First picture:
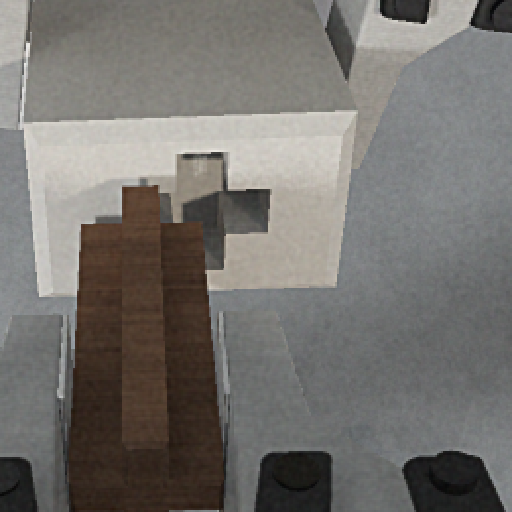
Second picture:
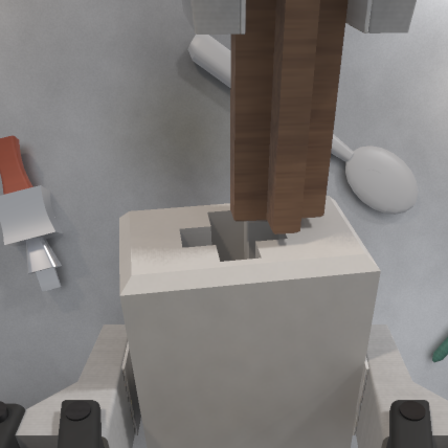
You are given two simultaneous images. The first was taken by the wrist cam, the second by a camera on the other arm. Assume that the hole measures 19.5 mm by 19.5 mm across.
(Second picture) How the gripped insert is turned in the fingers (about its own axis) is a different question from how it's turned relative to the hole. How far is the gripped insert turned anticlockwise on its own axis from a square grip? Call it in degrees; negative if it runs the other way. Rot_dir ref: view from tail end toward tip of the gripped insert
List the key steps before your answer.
Across its tip, its midline runs from (235, 217) to (317, 213)
Square in the fingers, that would run from (235, 217) to (317, 213)
So it's rolled about 0°
=> 0
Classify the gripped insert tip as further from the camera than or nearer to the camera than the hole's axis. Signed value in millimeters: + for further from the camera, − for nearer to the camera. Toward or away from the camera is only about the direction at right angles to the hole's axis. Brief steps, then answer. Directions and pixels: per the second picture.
The second picture: tip at (276, 215), hole at (232, 233)
The first picture: tip at (141, 235), hole at (201, 213)
Let g be the gap along the axis, d the offset away from the second picture's camera, and s the offset to the right in the second picture
s ≈ 8.3 mm
In the second picture it looks 3.3 mm out along the axis: 0.89 g + 0.46 d - 0.02 s = 3.3
In the first picture it looks 1.6 mm out along the axis: 0.53 g + 0.8 d - 0.28 s = 1.6
Solving: g = 2.1 mm, d = 3.5 mm
=> 3.5
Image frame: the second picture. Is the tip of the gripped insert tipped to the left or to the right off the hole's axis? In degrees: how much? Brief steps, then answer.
Tip at (276, 215)
30 mm back along its center line: (287, 33)
If it were straight, that would be at (282, 34)
The difference has a component of 5.1 px to the right
At about 6.4 px/mm, that's 5.1 / 6.4 = 0.8 mm
Its tail end leans asin(0.8 / 30) = 2° that way, so its tip points to the left
=> left, 2°
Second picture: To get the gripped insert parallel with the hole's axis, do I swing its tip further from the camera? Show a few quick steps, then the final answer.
If it were straight, the gripped insert would be seen about 64° from end-on
It's seen about 66° from end-on
Its tail end leans 66 - 64 = 2° further from the camera, so its tip points nearer to the camera
=> yes
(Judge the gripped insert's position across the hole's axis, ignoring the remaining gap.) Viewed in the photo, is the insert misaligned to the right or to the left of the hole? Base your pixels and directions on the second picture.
Right
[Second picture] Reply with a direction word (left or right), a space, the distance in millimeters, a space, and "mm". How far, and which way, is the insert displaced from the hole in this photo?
right 8.3 mm
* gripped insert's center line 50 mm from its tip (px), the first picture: (146, 496)
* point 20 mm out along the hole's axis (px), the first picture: (214, 295)
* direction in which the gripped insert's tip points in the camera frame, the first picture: [-0.01, -0.70, 0.72]
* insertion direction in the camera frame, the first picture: [-0.04, -0.67, 0.74]
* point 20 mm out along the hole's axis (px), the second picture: (230, 123)
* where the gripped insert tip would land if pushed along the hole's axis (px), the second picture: (276, 225)
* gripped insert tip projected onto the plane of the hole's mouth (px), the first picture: (140, 227)
